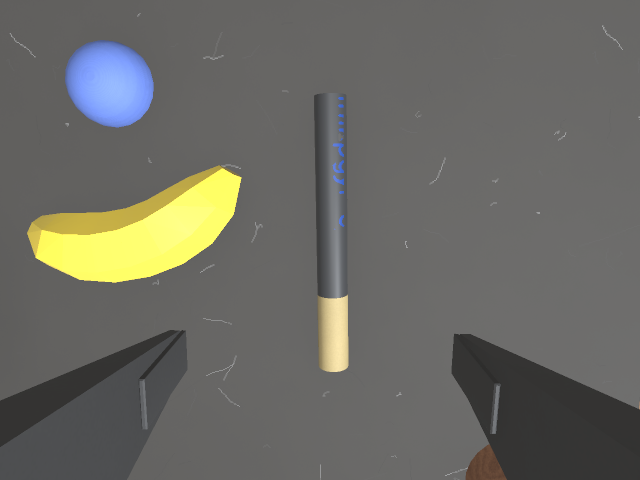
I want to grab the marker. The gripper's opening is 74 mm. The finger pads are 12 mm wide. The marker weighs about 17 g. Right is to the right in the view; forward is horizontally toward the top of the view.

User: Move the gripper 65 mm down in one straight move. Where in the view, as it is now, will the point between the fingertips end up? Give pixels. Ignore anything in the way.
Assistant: (320, 287)

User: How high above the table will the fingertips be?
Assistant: 45 mm

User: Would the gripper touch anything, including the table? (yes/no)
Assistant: no
